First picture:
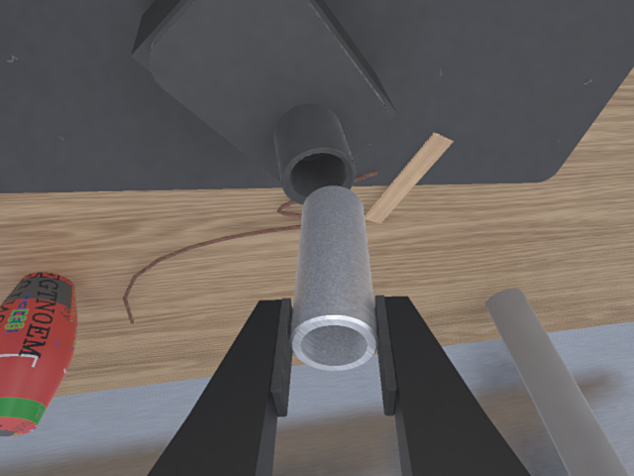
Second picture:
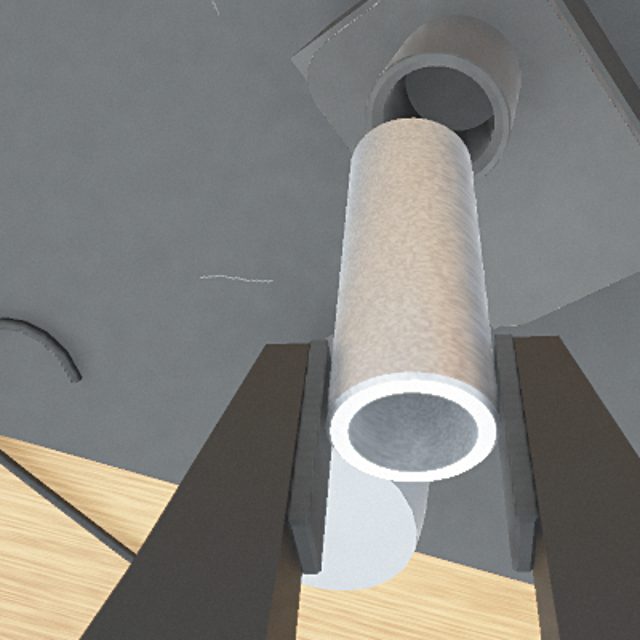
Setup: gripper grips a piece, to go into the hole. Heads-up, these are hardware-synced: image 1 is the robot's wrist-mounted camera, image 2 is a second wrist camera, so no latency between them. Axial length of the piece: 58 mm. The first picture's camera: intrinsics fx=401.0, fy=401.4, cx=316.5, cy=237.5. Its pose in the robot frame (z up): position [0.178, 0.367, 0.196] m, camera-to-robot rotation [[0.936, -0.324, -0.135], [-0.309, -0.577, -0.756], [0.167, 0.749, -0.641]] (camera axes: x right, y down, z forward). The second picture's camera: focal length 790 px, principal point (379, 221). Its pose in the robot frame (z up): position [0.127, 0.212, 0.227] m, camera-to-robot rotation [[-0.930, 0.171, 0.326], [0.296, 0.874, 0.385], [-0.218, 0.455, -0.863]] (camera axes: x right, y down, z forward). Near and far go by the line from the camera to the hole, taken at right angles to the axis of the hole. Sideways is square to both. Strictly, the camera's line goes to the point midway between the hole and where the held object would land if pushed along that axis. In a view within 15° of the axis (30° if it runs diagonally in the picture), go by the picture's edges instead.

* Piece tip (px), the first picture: (332, 212)
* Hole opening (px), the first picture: (319, 179)
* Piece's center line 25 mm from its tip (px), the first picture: (333, 258)
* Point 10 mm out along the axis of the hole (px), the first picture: (323, 197)
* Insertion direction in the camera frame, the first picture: [-0.17, -0.75, 0.64]
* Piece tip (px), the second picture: (410, 170)
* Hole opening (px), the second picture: (436, 124)
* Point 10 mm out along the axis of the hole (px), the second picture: (428, 142)
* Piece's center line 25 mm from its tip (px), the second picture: (411, 260)
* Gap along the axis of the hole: 19.9 mm
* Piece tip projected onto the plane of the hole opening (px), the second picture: (428, 131)
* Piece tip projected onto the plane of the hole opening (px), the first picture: (323, 176)
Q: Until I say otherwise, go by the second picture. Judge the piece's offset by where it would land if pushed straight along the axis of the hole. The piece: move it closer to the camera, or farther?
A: Closer
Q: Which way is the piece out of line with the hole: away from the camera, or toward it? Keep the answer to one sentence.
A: It is out of line away from the camera.
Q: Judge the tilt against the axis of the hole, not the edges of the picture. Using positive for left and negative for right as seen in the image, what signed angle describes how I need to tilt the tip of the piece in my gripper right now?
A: -14°
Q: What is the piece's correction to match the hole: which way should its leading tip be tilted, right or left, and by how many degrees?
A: Right, 14 degrees
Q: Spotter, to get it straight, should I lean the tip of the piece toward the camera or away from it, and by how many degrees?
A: Away from the camera, 6°
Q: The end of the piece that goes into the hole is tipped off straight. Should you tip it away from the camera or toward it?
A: away
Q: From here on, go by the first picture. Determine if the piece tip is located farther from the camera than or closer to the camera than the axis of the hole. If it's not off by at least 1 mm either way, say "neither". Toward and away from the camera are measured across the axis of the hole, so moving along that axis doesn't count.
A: Closer
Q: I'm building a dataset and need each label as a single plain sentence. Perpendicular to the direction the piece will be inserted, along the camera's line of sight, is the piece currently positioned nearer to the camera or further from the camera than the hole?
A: It is positioned nearer to the camera.
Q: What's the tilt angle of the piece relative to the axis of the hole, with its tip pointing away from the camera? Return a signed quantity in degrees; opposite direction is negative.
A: 13
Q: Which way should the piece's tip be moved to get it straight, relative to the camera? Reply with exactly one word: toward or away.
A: toward
